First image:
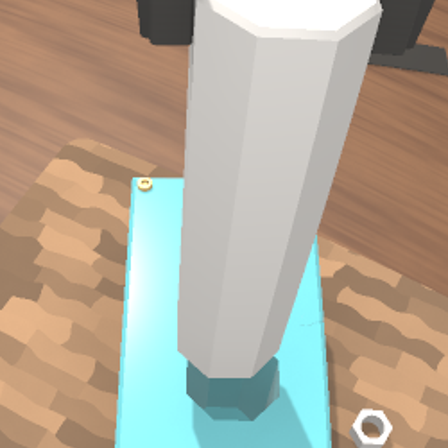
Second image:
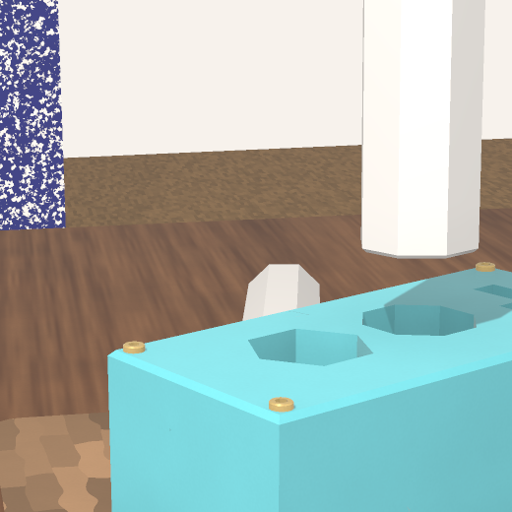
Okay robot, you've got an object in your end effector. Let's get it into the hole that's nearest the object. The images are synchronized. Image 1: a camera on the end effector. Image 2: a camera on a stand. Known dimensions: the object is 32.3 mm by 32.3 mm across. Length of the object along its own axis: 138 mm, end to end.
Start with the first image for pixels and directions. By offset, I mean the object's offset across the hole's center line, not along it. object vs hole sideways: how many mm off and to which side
4.1 mm, left

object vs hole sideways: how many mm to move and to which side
4.1 mm, right

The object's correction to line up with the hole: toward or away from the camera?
Toward
